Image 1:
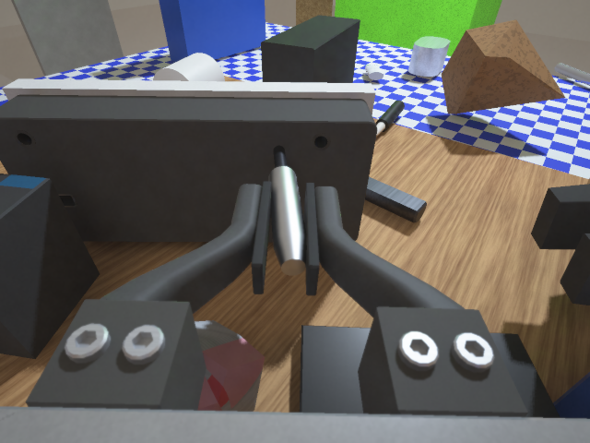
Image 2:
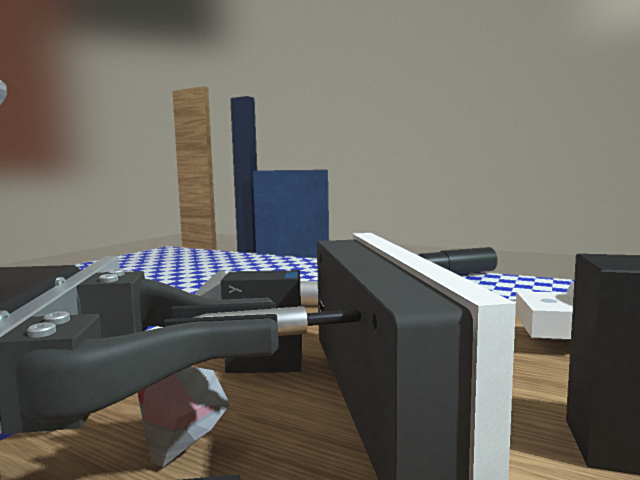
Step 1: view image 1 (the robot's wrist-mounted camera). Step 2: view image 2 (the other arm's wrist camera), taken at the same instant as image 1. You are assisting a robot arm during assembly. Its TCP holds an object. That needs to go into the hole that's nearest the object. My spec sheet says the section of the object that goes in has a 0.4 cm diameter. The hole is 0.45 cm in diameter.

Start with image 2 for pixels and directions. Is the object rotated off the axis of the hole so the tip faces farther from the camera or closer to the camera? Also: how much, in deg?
farther, 5°

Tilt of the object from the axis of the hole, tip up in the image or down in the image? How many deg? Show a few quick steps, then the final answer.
Tip at (359, 315)
20 mm back along its center line: (298, 320)
If it were straight, that would be at (297, 319)
The difference has a component of 1.0 px down in the image
At about 3.26 px/mm, that's 1.0 / 3.26 = 0.3 mm
Its tail end leans asin(0.3 / 20) = 1° that way, so its tip points up in the image
Answer: up, 1°

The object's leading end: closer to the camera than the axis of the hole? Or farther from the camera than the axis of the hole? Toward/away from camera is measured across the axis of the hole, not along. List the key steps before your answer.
Image 2: tip at (359, 315), hole at (374, 321)
Image 1: tip at (278, 149), hole at (320, 142)
Let g be the gap along the axis, d the offset away from image 2's camera, and s the offset downward in image 2
s ≈ -2.2 mm
In image 2 it looks 4.7 mm out along the axis: 0.97 g + 0.26 d = 4.7
In image 1 it looks -14.6 mm across the axis (right is positive): -0.99 d + 0.14 s = -14.6
Solving: g = 1.0 mm, d = 14.4 mm
Answer: farther

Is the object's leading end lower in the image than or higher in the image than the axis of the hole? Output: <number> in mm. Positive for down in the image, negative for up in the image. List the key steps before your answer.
Tip at (359, 315), hole at (374, 321)
Gap along the axis ≈ 1.0 mm
Pushed straight in, it lands at (362, 315)
Its miss has a component of 7.4 px up in the image
Scale that way ≈ 3.34 px/mm
Offset = 7.4 / 3.34 = 2.2 mm
Answer: -2.2

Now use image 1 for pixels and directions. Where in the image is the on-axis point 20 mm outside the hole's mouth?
(325, 173)

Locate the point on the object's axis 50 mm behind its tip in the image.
(291, 252)

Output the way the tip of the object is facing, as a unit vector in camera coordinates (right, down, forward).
[-0.09, -0.64, 0.77]

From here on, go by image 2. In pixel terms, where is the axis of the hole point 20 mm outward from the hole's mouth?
(306, 326)

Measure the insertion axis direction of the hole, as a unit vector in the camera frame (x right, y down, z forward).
[0.99, -0.04, 0.14]

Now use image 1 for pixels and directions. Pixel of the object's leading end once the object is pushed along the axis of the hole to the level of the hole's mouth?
(279, 148)

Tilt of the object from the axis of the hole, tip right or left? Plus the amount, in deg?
left, 5°

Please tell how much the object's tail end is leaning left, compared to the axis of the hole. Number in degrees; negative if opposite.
-5
